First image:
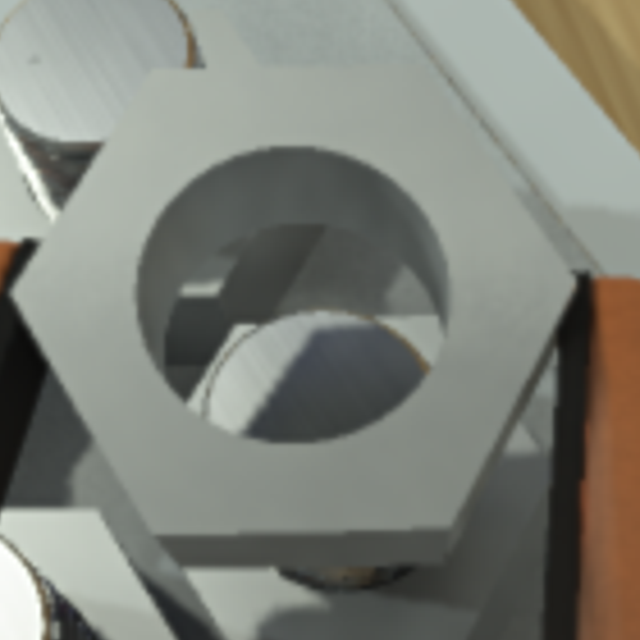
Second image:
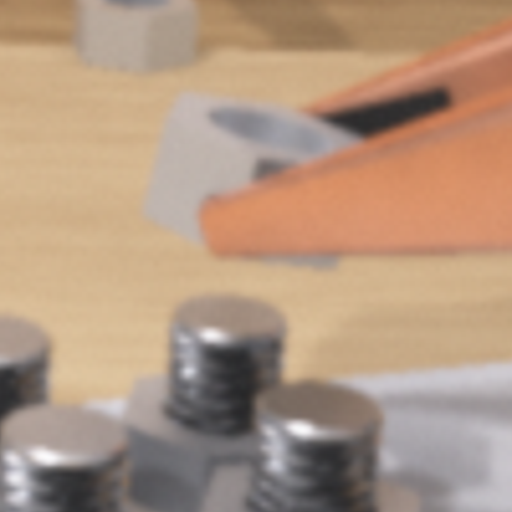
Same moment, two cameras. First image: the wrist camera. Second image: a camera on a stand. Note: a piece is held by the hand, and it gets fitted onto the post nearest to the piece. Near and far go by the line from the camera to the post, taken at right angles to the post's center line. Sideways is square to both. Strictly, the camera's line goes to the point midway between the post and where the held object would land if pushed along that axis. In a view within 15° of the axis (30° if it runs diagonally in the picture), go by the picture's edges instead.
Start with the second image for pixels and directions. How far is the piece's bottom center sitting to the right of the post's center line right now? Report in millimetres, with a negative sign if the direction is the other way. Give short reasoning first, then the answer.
Bottom at (244, 227), post at (229, 314)
Gap along the axis ≈ 15.3 mm
Pushed straight on, it lands at (238, 314)
Its miss has a component of 9.4 px to the right
Scale that way ≈ 6.11 px/mm
Offset = 9.4 / 6.11 = 1.5 mm
Answer: +1.5

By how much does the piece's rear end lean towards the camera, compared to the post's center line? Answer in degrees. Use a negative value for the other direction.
-3
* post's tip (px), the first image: (319, 412)
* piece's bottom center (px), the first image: (304, 354)
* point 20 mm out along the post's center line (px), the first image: (287, 310)
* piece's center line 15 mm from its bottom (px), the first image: (294, 300)
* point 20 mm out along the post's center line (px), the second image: (237, 200)
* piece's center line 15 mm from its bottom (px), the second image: (267, 141)
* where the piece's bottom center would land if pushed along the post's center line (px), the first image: (327, 429)
